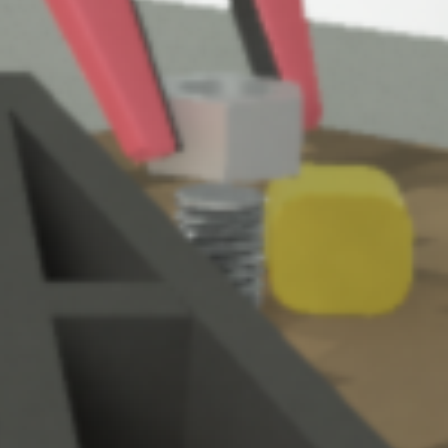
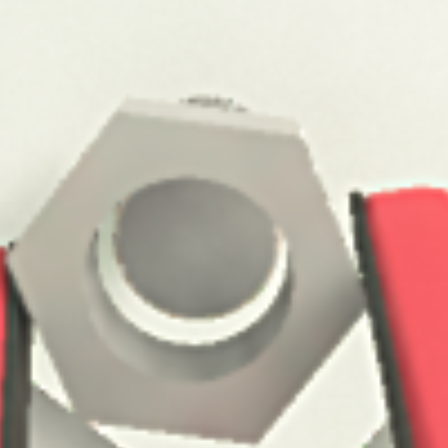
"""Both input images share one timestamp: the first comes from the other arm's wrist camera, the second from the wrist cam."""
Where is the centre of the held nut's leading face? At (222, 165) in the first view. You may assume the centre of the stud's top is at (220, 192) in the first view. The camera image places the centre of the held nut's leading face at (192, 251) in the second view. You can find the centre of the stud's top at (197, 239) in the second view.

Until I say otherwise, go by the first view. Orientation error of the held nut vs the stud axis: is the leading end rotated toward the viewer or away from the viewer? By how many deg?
0 degrees
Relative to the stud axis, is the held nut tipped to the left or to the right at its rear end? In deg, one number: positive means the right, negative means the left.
0
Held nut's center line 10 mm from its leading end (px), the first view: (225, 89)
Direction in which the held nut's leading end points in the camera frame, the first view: [0.00, 0.99, 0.17]
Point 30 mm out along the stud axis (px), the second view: (183, 342)
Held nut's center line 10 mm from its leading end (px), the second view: (188, 280)
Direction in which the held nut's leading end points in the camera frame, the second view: [0.03, -0.24, 0.97]
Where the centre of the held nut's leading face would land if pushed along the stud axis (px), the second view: (193, 241)
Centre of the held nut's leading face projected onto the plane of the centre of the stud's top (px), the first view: (221, 192)
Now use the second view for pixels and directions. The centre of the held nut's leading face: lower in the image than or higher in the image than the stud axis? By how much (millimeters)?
0.1 mm lower
